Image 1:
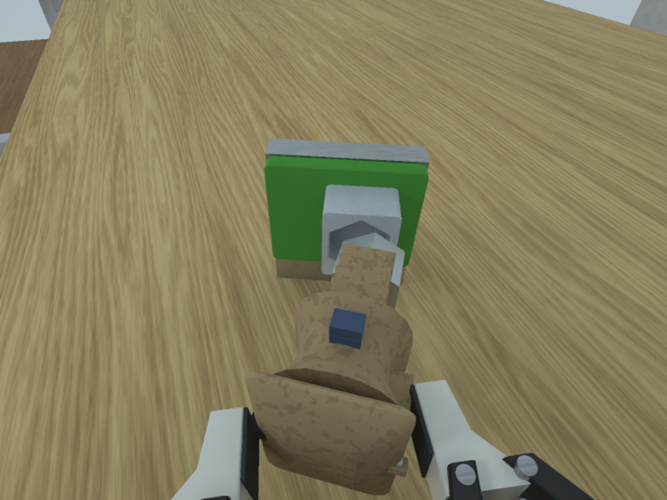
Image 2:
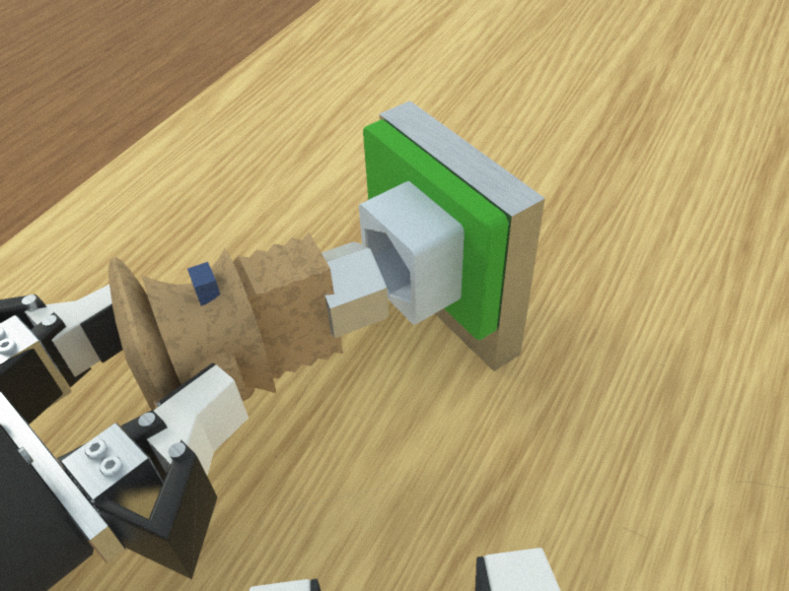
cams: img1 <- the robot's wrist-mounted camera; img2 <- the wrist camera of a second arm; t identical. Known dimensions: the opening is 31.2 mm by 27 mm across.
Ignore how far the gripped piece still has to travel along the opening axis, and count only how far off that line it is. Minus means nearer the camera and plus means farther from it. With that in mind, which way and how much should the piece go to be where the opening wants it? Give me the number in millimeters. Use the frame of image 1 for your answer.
+4 mm
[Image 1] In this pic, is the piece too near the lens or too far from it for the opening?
Too near
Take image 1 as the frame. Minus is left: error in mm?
6 mm
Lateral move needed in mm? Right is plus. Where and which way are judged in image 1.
-6 mm
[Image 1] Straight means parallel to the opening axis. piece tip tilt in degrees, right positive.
11
